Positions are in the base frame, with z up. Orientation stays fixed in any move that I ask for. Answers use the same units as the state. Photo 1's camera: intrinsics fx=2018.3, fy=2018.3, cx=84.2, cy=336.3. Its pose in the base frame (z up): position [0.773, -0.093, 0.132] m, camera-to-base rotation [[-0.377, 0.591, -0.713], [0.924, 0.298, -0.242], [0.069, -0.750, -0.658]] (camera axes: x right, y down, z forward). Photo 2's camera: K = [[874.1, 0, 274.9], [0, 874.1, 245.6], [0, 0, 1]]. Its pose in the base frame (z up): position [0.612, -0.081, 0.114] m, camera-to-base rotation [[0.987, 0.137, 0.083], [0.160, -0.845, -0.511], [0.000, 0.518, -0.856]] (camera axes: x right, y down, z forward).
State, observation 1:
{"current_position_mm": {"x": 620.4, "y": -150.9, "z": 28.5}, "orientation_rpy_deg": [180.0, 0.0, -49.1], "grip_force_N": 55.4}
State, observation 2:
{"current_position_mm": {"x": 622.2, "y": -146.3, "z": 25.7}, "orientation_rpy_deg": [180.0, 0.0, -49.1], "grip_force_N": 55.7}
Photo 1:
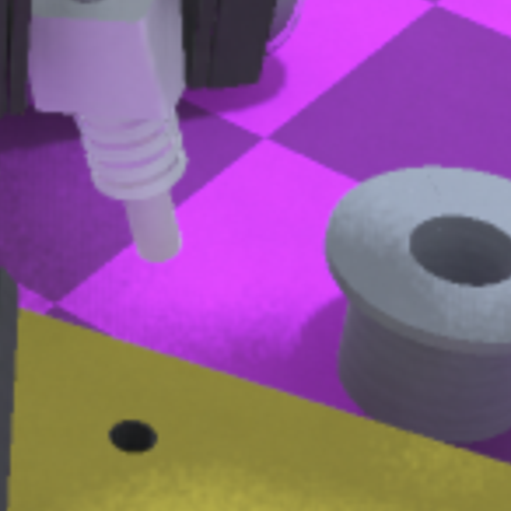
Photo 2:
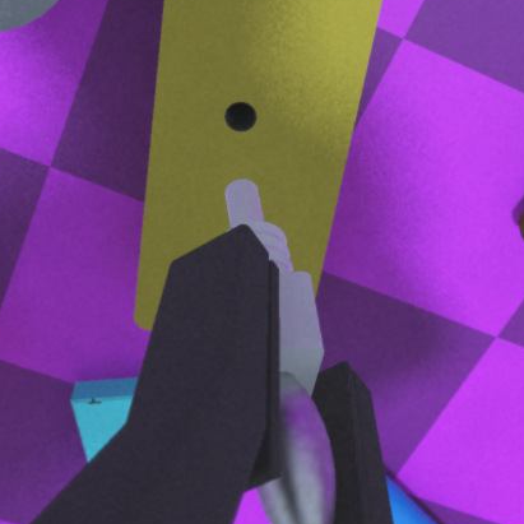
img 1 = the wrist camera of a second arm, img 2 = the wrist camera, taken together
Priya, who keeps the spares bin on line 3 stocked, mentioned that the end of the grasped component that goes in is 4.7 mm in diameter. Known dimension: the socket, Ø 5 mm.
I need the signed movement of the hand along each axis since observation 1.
{"x": 1.8, "y": 4.6, "z": -2.8}
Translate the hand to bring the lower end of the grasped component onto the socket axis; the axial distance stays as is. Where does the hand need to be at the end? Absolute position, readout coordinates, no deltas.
{"x": 621.3, "y": -147.0, "z": 25.7}
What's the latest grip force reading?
55.7 N
